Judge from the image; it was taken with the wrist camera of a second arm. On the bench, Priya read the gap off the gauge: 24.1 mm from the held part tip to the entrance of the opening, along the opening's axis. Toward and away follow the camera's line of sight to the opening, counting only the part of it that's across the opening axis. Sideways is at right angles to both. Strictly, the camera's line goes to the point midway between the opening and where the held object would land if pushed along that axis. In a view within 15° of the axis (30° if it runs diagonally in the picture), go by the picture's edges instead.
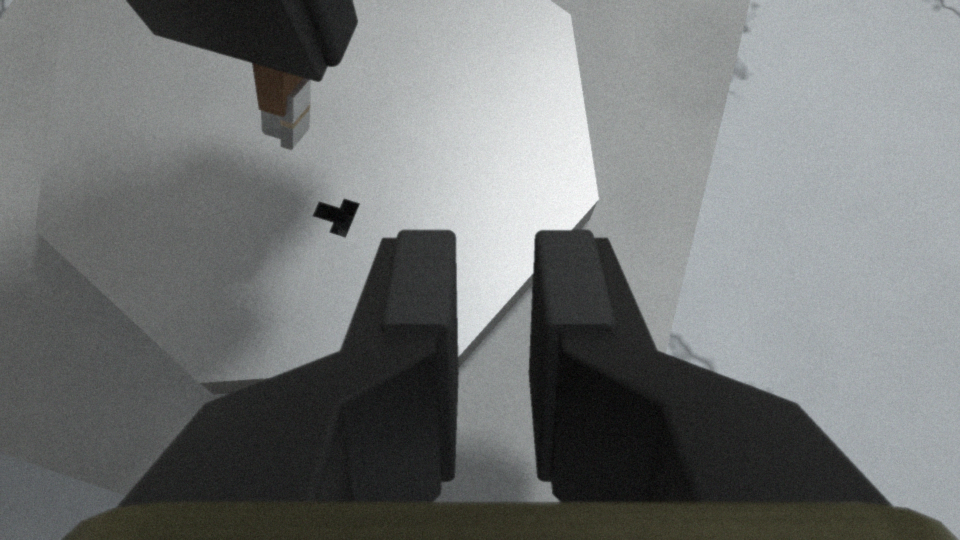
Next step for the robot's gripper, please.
Tilt the held part's top 15° left and 21° towards the camera, pivoting on its bottom. Shift the held part 4 mm right and 3 mm towards the camera. Then slide it straight in.

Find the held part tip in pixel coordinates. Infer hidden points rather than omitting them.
(282, 136)

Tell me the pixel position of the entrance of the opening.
(334, 214)

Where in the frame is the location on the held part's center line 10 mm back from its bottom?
(282, 78)

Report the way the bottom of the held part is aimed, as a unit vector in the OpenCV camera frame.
[-0.17, 0.71, 0.68]

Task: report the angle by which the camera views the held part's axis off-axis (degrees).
55°

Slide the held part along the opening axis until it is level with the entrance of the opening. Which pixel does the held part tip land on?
(307, 205)

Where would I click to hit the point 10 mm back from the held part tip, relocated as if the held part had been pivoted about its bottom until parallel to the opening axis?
(269, 99)
